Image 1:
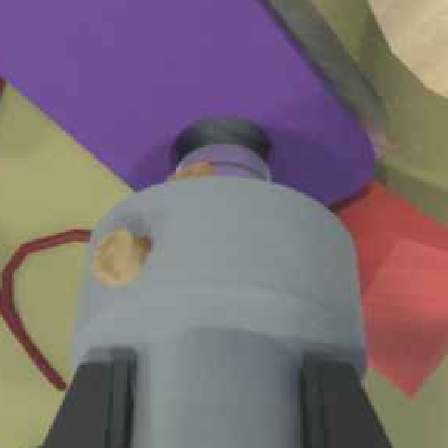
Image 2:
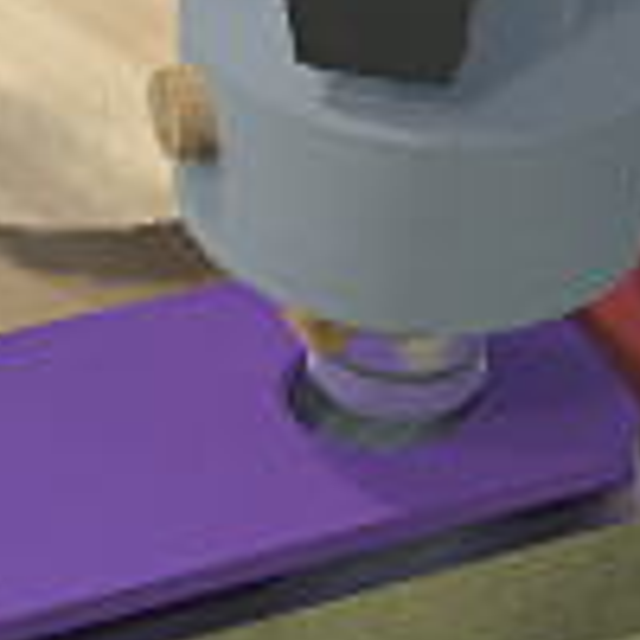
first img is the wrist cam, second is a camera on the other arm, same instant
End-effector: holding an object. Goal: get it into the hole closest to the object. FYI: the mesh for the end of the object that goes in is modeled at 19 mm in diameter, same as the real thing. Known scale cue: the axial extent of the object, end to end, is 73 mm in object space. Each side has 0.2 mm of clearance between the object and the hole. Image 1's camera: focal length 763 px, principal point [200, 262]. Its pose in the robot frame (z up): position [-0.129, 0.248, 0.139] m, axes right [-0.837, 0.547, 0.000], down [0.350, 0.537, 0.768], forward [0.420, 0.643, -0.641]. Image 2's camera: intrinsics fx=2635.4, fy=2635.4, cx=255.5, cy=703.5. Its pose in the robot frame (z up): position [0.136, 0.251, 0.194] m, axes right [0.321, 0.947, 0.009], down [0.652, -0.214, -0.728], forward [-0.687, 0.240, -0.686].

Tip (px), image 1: [222, 176]
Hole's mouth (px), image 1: [222, 158]
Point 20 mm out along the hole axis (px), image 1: [224, 232]
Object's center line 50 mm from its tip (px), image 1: [217, 405]
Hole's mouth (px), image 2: [377, 388]
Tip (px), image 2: [395, 365]
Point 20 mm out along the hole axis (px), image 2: [385, 229]
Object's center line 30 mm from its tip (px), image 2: [421, 123]
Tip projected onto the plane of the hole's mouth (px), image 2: [394, 391]
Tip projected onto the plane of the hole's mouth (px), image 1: [222, 164]
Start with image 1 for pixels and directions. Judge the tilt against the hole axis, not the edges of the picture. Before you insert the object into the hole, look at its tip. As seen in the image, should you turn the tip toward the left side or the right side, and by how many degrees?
The left side, 2 degrees
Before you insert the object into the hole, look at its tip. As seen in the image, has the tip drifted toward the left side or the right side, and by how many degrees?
The right side, 2 degrees
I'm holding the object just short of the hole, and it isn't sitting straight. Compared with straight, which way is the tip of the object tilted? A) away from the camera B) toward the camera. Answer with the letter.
B
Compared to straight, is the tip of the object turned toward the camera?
Yes
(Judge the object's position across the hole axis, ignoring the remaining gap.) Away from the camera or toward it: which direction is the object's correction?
Toward the camera.
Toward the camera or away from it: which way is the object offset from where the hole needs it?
Away
